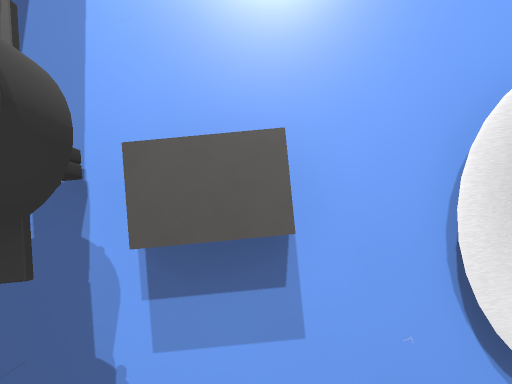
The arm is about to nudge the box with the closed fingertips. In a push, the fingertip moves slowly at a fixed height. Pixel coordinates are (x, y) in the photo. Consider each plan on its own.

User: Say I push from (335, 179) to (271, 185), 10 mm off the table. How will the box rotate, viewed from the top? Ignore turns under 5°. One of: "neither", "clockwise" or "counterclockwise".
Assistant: neither

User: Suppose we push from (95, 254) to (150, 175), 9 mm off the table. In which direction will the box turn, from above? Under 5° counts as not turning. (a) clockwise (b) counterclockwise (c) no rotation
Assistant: a

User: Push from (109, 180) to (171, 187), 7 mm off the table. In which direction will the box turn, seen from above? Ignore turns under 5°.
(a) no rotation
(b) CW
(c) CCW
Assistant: a
